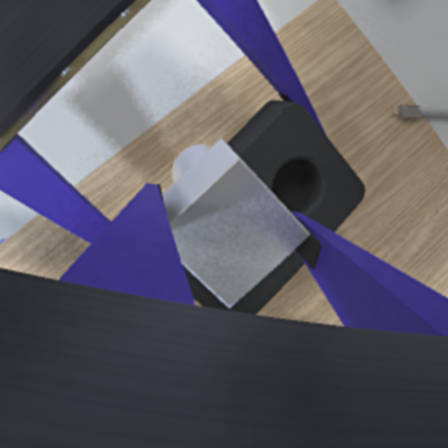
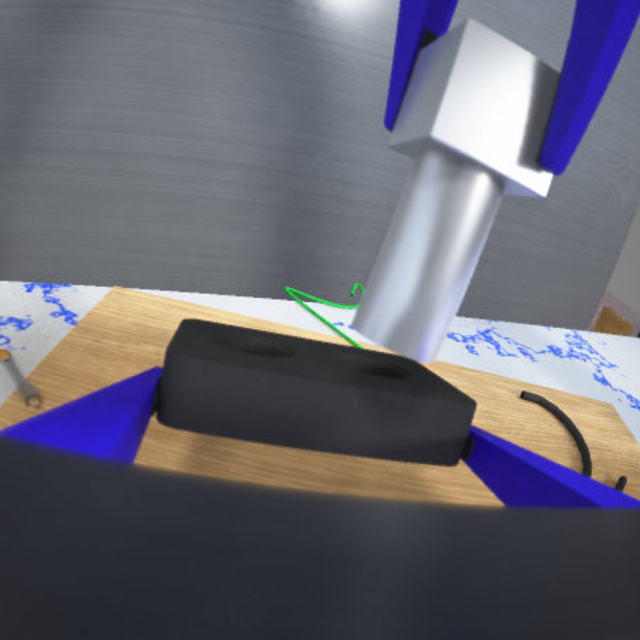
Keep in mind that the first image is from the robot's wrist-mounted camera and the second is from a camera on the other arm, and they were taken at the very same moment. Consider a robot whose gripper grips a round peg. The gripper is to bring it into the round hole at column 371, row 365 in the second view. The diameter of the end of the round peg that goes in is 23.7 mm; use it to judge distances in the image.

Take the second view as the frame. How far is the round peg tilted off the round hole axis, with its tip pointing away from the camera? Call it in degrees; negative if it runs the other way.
3

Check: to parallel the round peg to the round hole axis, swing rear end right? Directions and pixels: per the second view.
no

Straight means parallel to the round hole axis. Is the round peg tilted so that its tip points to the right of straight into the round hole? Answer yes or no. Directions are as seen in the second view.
no

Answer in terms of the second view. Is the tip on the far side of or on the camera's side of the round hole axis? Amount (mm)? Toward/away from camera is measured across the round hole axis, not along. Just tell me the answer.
camera's side, 50 mm

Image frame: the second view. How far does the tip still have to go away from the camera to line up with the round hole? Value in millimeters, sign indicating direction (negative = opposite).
50
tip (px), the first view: (200, 172)
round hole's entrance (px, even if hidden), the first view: (236, 253)
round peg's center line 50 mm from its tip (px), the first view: (219, 207)
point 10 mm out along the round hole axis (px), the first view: (244, 260)
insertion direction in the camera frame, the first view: [-0.23, -0.18, 0.96]
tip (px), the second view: (393, 342)
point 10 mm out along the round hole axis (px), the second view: (377, 338)
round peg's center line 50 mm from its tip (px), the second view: (464, 159)
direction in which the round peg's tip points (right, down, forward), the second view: [-0.33, 0.90, 0.29]
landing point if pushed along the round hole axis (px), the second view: (377, 403)
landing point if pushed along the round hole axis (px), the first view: (188, 165)

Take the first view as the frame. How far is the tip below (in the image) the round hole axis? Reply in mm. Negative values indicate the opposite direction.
-44

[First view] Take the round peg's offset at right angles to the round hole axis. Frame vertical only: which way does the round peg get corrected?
Toward the bottom
